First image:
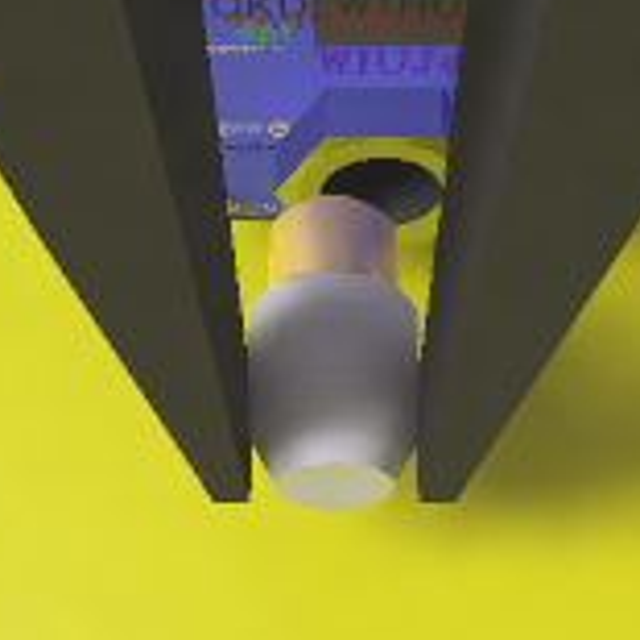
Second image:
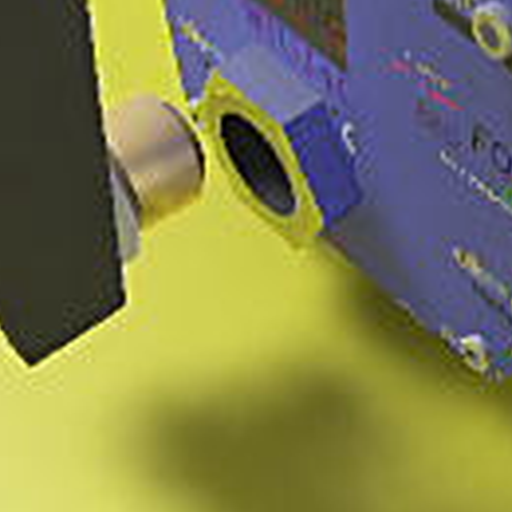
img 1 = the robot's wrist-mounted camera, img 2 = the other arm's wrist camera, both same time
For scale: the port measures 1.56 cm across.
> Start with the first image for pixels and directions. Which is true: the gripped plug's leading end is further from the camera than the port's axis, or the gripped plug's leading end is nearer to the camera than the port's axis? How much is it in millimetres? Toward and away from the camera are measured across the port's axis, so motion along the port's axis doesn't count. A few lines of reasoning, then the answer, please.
The first image: tip at (332, 222), port at (381, 194)
The second image: tip at (179, 139), port at (257, 165)
Let g be the gap along the axis, d the offset away from the first image's camera, and s the offset to the right in the first image
s ≈ -6.0 mm
In the first image it looks 3.2 mm out along the axis: 0.83 g + 0.55 d + 0.01 s = 3.2
In the second image it looks -7.9 mm across the axis (down is positive): 0.65 d + 0.76 s = -7.9
Solving: g = 7.3 mm, d = -5.1 mm
So: Nearer, 5.1 mm
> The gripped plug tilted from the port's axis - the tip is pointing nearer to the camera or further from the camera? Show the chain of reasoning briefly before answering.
If it were straight, the gripped plug would be seen about 58° from end-on
It's seen about 53° from end-on
Its tail end leans 58 - 53 = 5° nearer to the camera, so its tip points further from the camera
So: Further
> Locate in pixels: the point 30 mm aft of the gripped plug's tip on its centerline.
(334, 446)
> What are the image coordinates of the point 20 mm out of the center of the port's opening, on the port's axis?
(383, 337)
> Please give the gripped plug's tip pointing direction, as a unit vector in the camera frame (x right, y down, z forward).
[-0.01, -0.92, 0.38]
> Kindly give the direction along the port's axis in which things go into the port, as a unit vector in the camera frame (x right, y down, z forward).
[0.00, -0.95, 0.30]
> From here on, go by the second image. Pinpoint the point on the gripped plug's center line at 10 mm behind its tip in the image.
(116, 174)
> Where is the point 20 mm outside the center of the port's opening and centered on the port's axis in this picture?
(138, 243)
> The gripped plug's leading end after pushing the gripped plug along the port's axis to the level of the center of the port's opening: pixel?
(223, 111)
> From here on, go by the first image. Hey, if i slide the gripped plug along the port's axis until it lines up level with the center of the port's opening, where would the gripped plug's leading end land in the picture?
(332, 170)
